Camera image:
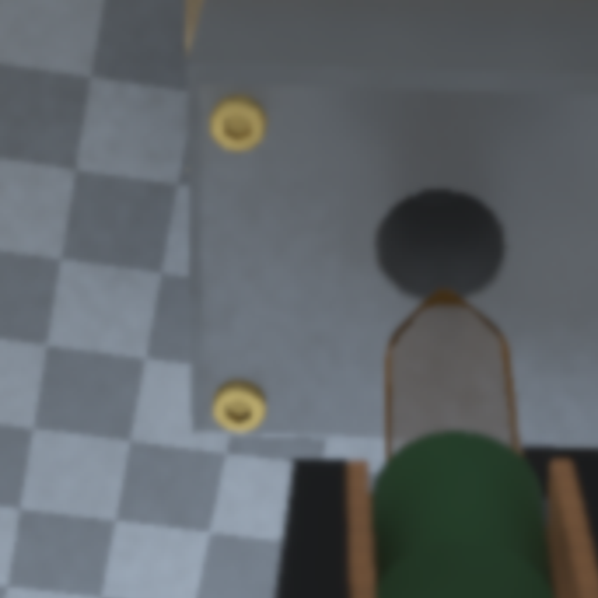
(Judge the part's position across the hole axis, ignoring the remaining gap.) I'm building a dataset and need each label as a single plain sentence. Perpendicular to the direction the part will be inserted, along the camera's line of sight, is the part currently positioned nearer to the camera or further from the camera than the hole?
It is positioned further from the camera.
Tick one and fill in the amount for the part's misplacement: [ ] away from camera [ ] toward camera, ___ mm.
Away from camera, 4.1 mm
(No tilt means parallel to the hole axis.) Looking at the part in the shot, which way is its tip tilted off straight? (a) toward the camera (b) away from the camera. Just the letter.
b
